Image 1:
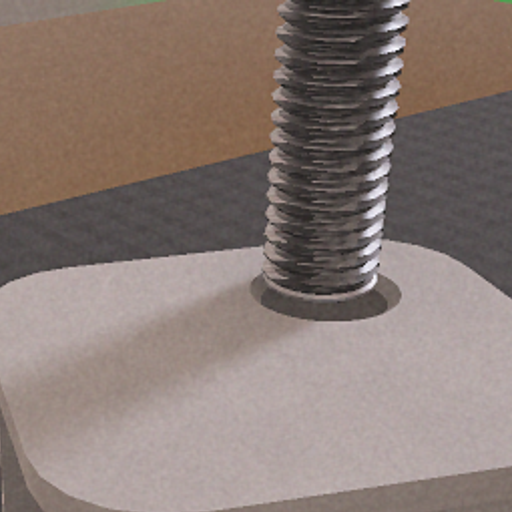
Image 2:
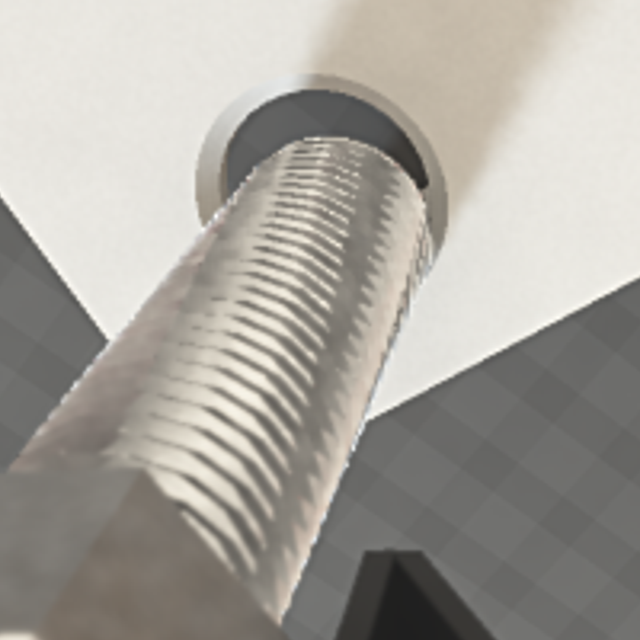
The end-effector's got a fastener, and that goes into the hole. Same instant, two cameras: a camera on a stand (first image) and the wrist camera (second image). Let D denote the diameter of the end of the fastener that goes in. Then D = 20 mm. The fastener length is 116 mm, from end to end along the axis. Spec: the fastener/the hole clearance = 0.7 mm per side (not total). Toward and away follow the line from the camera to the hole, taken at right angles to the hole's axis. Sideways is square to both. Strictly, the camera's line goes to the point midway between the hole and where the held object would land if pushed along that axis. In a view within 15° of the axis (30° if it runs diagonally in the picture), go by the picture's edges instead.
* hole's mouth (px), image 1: [324, 290]
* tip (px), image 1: [318, 280]
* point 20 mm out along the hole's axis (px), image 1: [335, 174]
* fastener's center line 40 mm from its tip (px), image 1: [340, 37]
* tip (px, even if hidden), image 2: [337, 230]
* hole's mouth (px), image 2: [322, 201]
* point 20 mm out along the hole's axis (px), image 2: [283, 268]
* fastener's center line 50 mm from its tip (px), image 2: [225, 416]
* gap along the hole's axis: 0.5 mm
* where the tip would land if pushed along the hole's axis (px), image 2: [338, 228]
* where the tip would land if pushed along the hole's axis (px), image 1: [318, 283]
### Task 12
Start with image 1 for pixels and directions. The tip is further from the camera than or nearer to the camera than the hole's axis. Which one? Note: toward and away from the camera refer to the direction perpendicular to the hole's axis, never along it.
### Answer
further
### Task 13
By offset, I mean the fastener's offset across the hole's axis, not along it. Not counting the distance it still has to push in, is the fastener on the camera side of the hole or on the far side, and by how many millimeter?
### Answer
On the far side, 2.9 mm.
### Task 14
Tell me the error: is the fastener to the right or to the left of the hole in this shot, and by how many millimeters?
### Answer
To the left, 1.1 millimeters
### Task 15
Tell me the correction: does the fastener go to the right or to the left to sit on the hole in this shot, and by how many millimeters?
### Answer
To the right, 1.1 millimeters
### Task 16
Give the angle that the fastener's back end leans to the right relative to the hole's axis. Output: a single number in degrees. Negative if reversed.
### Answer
0
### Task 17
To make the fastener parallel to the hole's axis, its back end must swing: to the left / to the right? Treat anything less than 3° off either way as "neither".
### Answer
neither
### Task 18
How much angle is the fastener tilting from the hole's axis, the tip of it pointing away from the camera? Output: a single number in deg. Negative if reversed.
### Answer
+2
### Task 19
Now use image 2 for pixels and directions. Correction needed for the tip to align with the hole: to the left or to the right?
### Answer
left
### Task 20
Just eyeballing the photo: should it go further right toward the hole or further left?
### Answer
It should go further left.
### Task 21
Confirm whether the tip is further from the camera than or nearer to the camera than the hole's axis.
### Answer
further
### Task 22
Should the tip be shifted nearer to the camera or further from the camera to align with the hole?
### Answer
nearer
